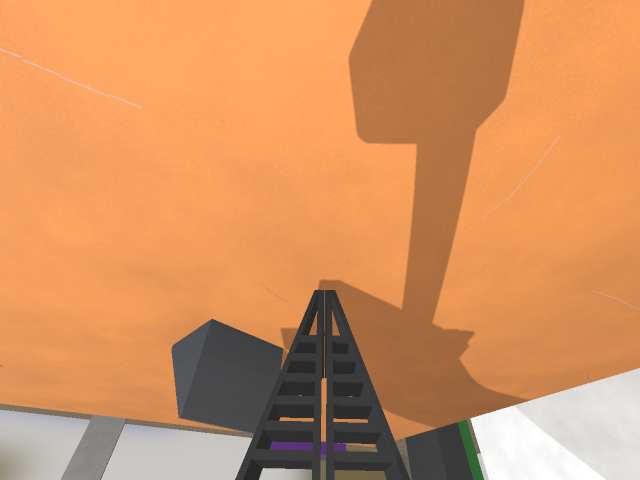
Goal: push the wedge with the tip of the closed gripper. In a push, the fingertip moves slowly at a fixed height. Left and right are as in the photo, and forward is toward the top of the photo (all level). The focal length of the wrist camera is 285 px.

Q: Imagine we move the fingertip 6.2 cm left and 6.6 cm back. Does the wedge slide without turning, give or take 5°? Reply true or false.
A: false

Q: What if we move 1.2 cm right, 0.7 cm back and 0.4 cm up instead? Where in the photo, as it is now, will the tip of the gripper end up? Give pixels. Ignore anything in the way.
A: [349, 314]

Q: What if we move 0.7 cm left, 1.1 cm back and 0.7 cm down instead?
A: [311, 297]
